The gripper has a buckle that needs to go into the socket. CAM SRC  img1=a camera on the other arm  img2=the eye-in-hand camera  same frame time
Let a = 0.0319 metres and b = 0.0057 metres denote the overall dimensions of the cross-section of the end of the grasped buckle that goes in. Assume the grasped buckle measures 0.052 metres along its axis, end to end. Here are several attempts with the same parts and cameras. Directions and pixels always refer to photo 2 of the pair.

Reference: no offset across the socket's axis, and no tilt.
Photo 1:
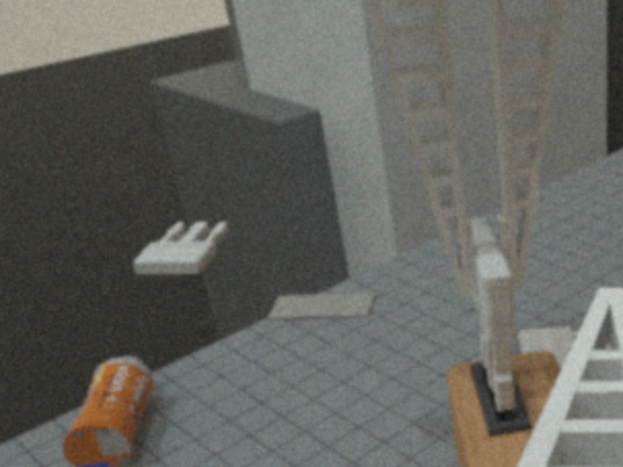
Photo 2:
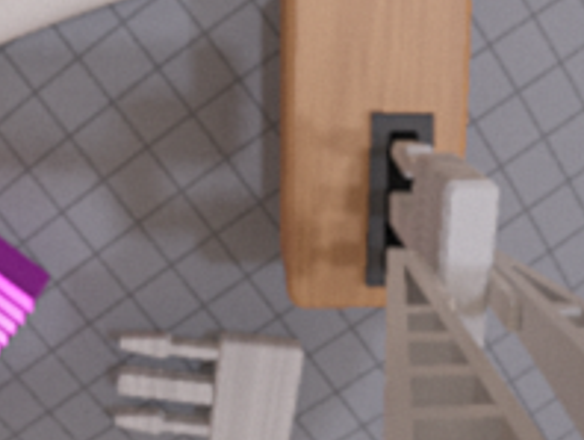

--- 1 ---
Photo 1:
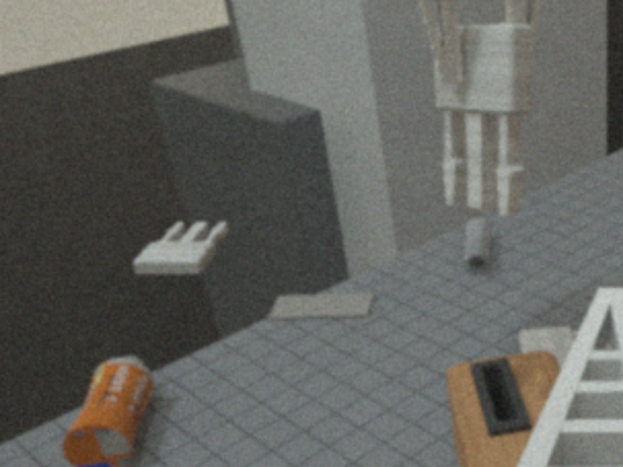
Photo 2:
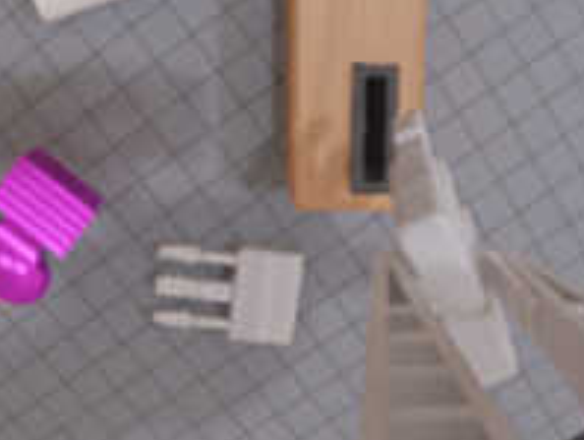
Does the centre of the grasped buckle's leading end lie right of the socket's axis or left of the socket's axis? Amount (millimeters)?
Right, 1 mm
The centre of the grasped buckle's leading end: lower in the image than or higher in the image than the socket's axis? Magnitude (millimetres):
Higher, 3 mm
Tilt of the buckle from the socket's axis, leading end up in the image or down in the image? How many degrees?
Up, 14.2°

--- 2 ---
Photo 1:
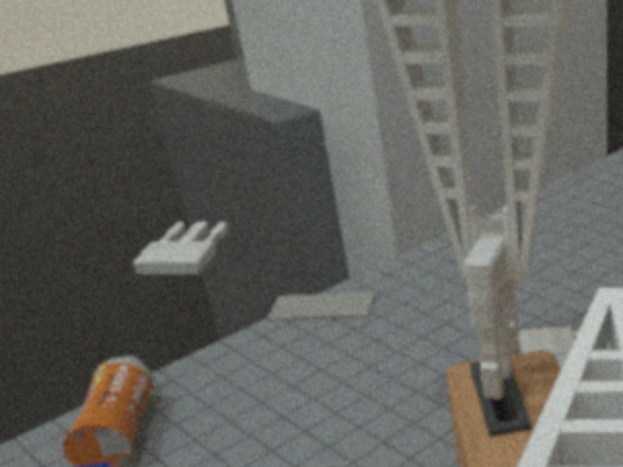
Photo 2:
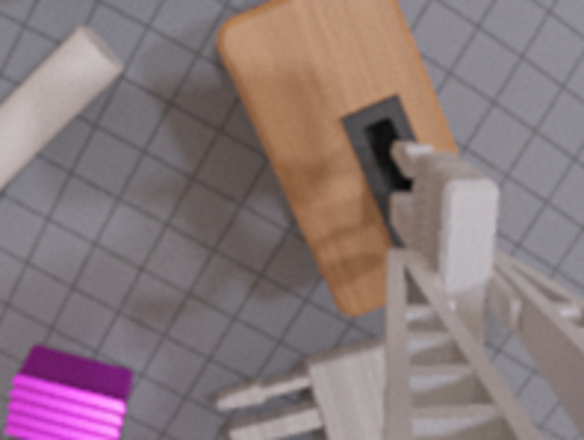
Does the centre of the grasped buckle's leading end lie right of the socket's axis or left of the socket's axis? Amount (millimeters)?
Left, 1 mm
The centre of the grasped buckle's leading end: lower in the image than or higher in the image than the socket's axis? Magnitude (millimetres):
Lower, 3 mm
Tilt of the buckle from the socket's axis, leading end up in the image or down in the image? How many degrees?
0.0°

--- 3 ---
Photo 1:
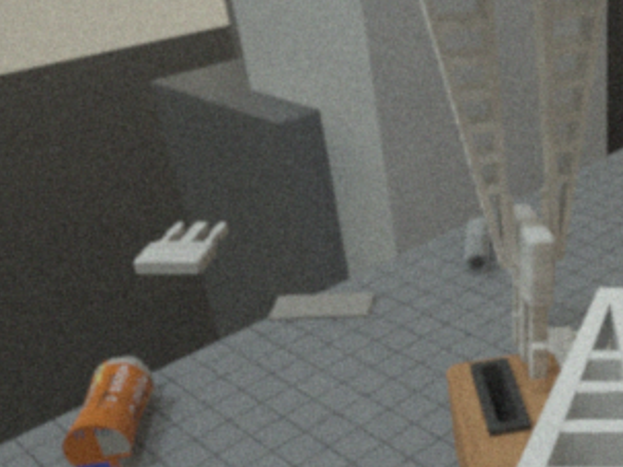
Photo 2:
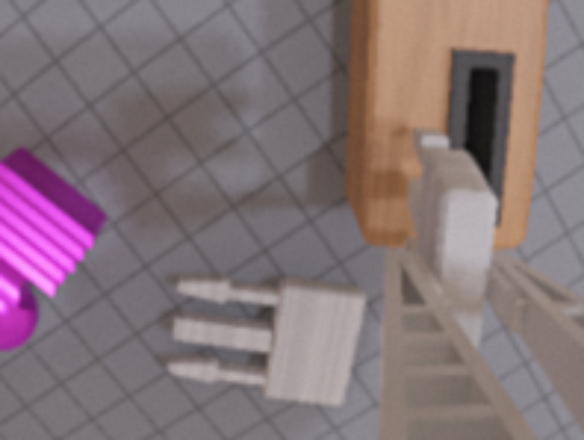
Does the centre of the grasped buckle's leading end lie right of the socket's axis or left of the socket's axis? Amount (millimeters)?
Left, 13 mm
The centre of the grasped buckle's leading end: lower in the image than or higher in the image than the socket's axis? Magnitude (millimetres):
Lower, 11 mm
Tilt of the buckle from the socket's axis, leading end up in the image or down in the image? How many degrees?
Up, 4.5°

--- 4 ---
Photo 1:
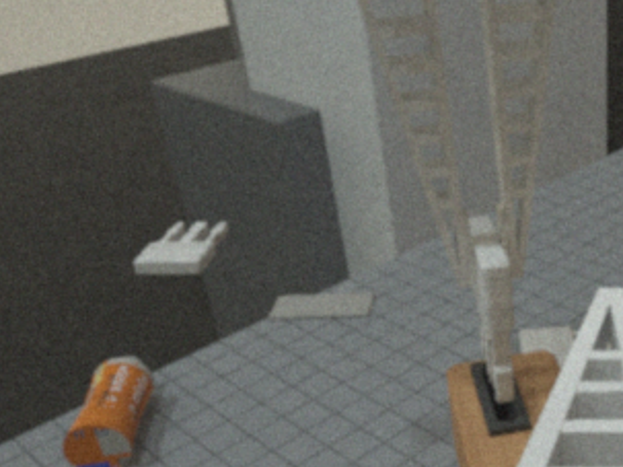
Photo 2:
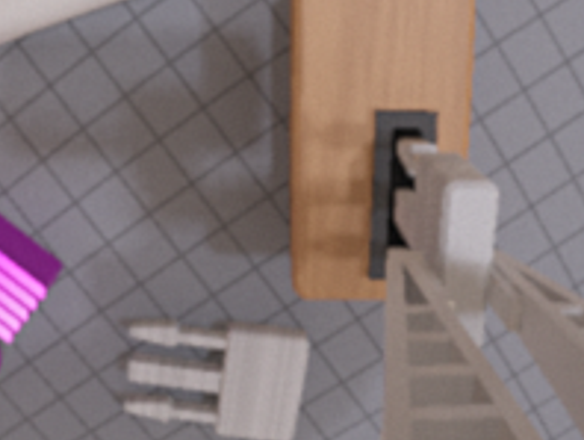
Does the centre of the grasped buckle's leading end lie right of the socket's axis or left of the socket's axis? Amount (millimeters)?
0 mm
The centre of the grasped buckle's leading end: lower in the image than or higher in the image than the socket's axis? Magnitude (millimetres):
0 mm
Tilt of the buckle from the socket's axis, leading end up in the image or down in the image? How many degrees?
0.0°

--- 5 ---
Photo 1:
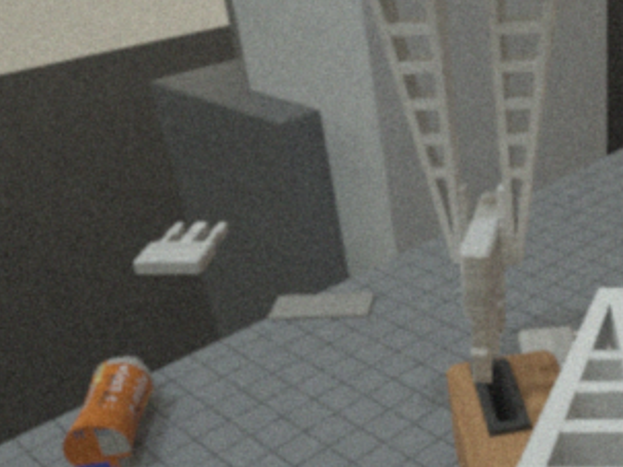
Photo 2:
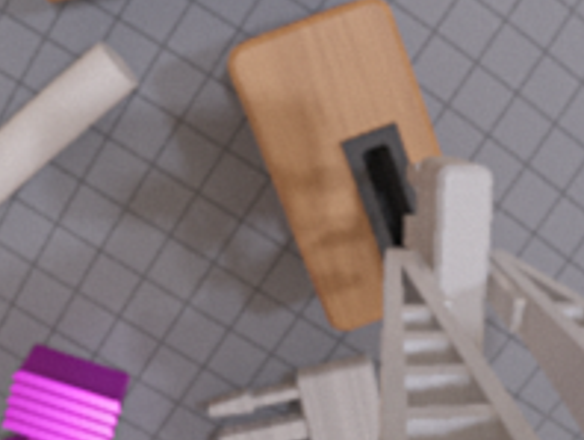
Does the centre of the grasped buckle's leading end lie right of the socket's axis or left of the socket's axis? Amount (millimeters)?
Right, 2 mm
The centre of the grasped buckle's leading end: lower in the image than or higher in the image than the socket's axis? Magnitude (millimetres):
Lower, 1 mm
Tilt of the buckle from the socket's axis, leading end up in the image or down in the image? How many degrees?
Down, 6.1°
